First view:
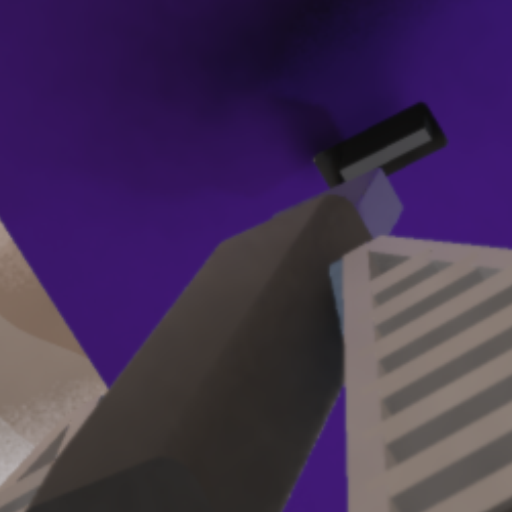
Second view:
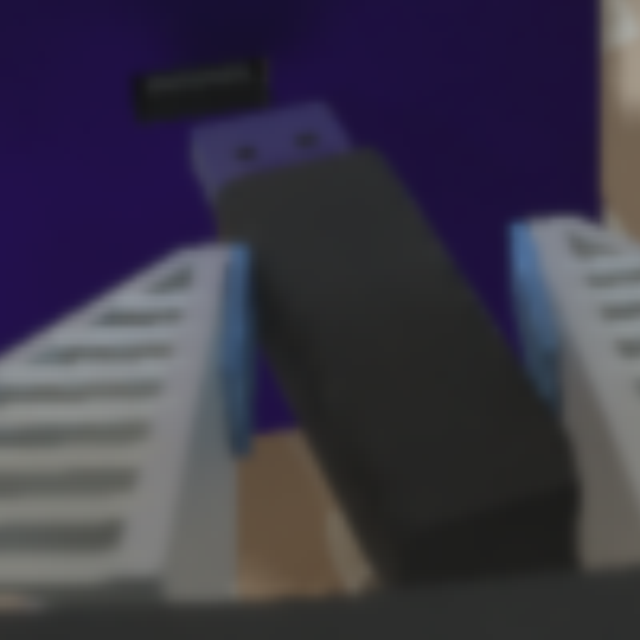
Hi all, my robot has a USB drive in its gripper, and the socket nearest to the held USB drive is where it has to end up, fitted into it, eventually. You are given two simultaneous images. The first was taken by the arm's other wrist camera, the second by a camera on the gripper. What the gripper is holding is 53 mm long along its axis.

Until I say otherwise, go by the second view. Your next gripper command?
Tilt the USB drive's rear end 8 degrees left and 6 degrees toward the camera, pivoting on its tip. Move the USB drive 4.1 mm left. Then slide it straight in.
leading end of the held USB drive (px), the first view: [337, 211]
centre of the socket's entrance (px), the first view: [380, 150]
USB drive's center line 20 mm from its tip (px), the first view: [277, 307]
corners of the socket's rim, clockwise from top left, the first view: [310, 157], [424, 99], [450, 144], [337, 201]
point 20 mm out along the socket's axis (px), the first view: [370, 235]
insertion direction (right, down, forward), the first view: [0.13, -0.22, 0.97]
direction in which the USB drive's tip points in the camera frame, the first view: [0.30, -0.22, 0.93]
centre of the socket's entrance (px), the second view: [200, 91]
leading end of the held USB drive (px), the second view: [259, 135]
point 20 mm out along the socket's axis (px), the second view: [224, 198]
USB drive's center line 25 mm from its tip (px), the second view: [353, 302]
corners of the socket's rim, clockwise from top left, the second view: [128, 74], [267, 56], [272, 107], [135, 125]
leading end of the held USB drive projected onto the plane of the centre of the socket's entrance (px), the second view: [245, 84]
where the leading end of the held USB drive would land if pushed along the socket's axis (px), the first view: [344, 170]
